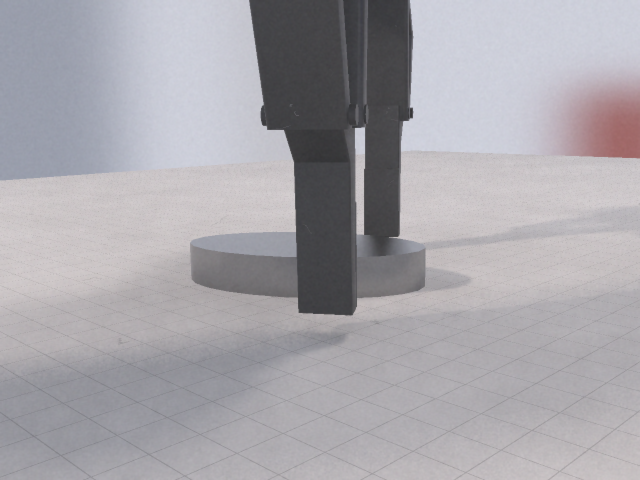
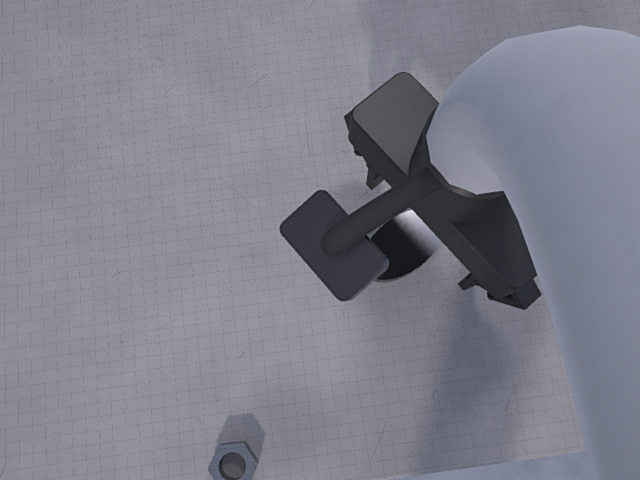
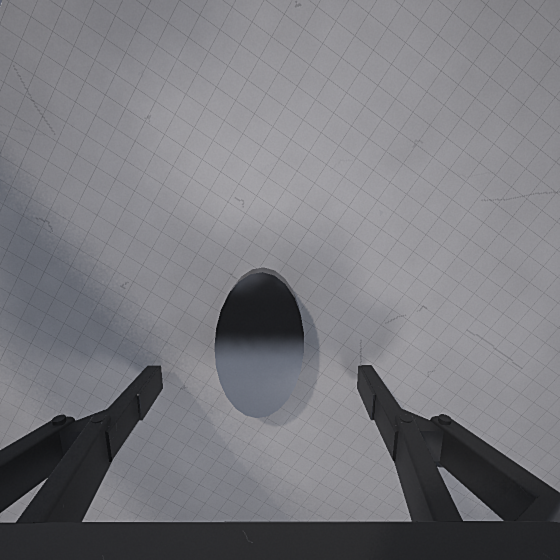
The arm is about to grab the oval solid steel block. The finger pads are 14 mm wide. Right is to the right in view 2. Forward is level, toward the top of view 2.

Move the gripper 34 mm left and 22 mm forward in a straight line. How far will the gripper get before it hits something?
About 32 mm
